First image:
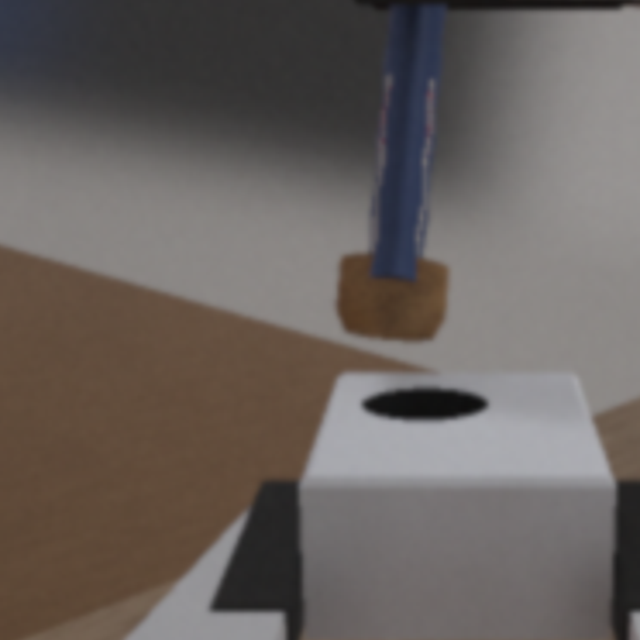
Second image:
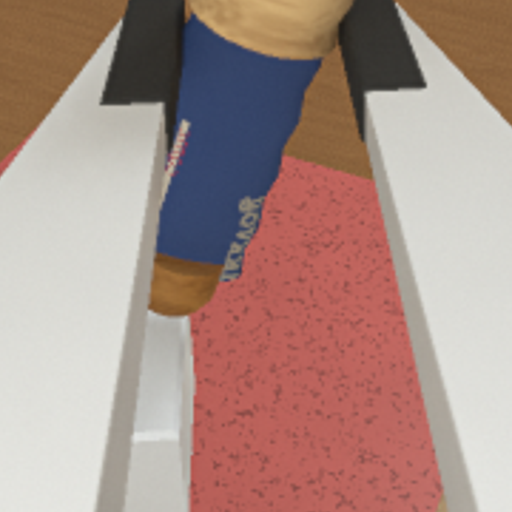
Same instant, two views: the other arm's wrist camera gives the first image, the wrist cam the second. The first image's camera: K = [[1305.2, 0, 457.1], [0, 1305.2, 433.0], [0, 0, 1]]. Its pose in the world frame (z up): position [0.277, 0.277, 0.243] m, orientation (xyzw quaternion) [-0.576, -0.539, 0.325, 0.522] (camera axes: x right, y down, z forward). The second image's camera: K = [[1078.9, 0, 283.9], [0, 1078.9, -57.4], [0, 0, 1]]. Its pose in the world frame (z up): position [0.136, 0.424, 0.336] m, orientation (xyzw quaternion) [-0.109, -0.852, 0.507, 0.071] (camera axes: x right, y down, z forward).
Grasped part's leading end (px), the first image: (388, 334)
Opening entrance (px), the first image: (425, 403)
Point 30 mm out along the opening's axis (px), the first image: (423, 136)
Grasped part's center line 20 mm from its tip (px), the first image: (403, 175)
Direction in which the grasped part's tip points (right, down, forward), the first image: [-0.09, 0.99, -0.06]
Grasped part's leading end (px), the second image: (167, 289)
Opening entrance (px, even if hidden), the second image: (79, 346)
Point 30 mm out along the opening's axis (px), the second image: (57, 162)
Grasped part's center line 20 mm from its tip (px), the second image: (205, 181)
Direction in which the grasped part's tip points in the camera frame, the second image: [-0.31, 0.88, 0.35]
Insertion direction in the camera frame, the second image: [0.04, 0.95, 0.30]
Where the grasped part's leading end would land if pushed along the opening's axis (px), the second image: (169, 319)
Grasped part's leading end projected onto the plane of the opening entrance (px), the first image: (389, 376)
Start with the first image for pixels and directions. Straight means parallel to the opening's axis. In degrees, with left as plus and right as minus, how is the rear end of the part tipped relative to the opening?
-6°
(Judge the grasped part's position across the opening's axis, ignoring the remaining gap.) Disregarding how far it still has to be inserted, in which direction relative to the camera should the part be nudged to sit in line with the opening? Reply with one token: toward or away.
toward
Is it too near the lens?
No
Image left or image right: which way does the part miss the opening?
Image left
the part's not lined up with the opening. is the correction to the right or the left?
to the right
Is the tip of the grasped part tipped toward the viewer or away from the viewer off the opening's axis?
Toward
